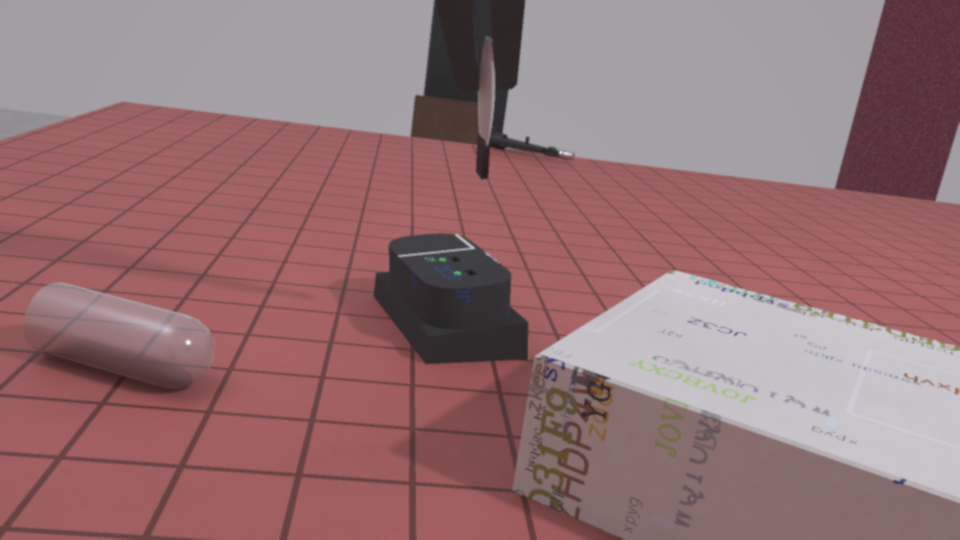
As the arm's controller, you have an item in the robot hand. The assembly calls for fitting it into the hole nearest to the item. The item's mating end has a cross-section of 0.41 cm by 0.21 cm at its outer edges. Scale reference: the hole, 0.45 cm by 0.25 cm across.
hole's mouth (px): [470, 272]
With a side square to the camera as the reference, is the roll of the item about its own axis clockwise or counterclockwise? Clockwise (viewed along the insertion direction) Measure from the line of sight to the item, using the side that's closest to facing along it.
counterclockwise
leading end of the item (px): [482, 175]
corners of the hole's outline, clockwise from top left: [463, 270], [471, 269], [477, 274], [469, 275]
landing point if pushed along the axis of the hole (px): [479, 275]
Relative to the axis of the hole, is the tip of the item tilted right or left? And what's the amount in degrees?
1° left
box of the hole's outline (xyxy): [463, 269, 477, 275]
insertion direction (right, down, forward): [-0.02, 0.94, 0.34]
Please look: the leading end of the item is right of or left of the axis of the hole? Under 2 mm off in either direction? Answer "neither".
right
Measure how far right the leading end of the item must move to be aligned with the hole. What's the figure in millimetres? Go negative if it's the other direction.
-2.5
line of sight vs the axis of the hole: 70°
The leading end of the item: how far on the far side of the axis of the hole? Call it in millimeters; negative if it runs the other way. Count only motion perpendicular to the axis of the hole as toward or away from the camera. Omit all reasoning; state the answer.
-2.2
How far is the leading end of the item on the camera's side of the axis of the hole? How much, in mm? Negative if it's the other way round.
2.2
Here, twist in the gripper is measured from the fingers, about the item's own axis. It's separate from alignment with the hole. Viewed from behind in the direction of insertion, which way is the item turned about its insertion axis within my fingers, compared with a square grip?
Anticlockwise
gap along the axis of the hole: 28.8 mm
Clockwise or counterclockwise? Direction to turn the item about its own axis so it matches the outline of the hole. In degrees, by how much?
Hard to tell from this view: probably between 8° clockwise and 24° counterclockwise. A closer look or another angle would help.
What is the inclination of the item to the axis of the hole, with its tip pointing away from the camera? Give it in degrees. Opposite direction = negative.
21
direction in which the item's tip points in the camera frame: [-0.04, 0.75, 0.65]
